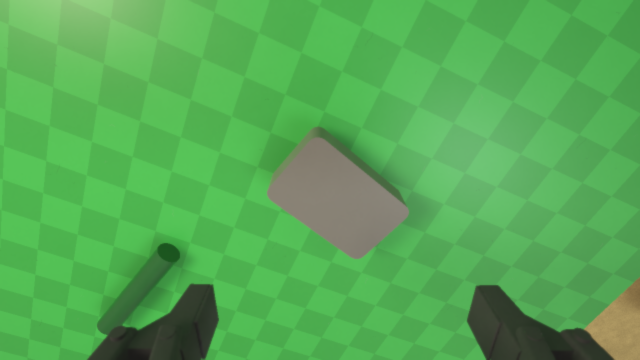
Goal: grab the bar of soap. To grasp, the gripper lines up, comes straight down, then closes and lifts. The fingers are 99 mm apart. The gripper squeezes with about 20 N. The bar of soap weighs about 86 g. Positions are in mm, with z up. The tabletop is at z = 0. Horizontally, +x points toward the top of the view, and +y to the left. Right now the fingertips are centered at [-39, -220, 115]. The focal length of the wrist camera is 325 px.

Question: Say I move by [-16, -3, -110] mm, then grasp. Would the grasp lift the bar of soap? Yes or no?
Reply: Yes
